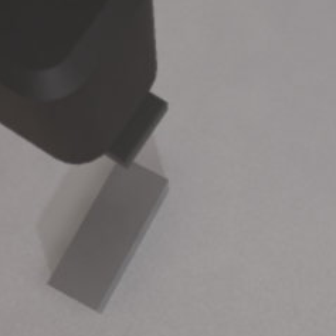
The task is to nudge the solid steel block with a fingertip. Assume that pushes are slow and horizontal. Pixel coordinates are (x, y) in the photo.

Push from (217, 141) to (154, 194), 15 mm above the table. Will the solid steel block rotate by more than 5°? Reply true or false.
false
